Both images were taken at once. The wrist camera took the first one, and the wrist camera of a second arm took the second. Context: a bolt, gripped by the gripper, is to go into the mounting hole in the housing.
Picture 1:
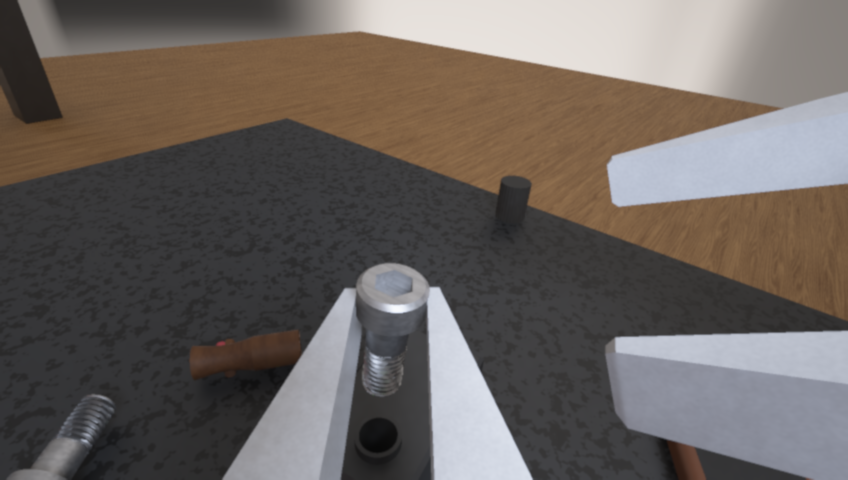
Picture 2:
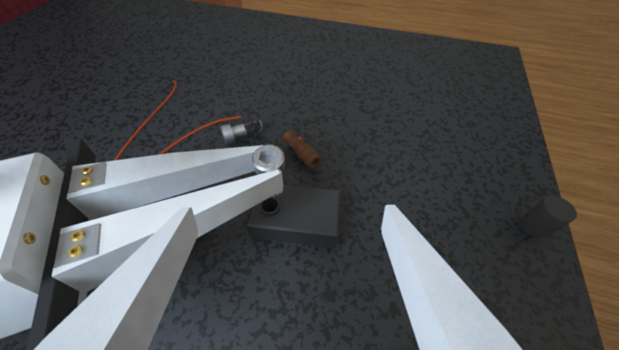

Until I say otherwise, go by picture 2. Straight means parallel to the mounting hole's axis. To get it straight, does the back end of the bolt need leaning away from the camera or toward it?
Away from the camera
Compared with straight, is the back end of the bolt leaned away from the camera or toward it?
Toward the camera
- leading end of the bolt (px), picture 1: (381, 381)
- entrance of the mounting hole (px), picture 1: (378, 434)
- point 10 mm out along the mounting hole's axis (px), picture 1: (378, 414)
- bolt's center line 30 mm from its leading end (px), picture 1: (390, 308)
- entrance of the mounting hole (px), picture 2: (269, 205)
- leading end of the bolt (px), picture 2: (274, 189)
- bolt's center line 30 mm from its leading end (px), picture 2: (269, 164)
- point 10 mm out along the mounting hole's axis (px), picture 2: (268, 197)
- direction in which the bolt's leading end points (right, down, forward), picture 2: [0.00, 0.53, 0.85]
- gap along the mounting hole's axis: 18.2 mm
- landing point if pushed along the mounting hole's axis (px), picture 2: (277, 203)
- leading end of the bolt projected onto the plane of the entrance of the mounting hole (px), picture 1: (380, 418)
